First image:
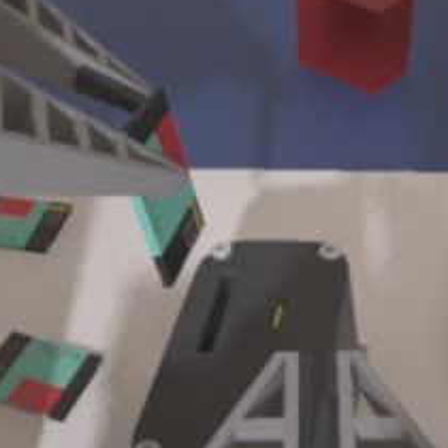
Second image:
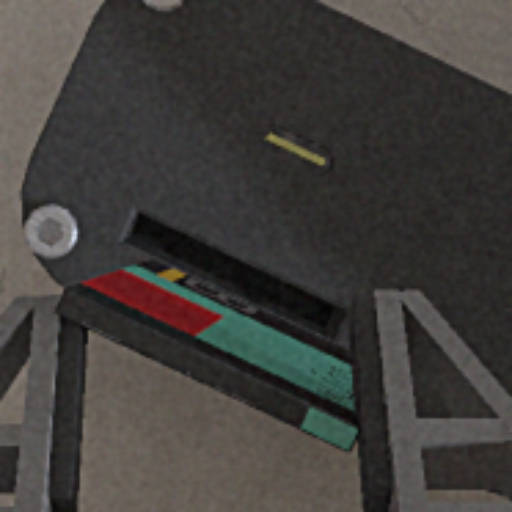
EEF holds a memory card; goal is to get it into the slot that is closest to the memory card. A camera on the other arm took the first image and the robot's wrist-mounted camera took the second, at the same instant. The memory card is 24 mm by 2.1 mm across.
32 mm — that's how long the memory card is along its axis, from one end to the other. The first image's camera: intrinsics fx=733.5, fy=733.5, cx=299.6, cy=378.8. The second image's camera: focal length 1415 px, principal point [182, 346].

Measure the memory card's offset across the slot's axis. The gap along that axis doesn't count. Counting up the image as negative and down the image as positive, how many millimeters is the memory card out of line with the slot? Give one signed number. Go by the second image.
+2.6 mm

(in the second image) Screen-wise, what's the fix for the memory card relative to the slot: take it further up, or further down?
Take it further up on the screen.

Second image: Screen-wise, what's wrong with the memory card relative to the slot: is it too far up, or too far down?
It's too far down on the screen.

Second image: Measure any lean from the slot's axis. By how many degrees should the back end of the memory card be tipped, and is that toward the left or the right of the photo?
9°, toward the right.

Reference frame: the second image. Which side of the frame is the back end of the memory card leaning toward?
Left

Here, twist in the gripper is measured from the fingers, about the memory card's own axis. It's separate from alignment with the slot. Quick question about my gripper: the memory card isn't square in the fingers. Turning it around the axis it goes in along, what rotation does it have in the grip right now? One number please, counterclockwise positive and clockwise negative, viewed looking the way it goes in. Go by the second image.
-25°

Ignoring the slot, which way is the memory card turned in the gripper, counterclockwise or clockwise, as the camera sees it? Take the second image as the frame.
It's turned clockwise in the gripper.

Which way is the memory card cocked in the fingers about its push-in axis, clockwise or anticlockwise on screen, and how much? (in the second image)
clockwise, 25°

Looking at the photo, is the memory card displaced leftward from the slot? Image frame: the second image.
No

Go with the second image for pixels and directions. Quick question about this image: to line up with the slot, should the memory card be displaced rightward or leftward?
It should be displaced leftward.

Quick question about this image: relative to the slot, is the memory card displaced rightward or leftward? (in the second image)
It's displaced rightward.
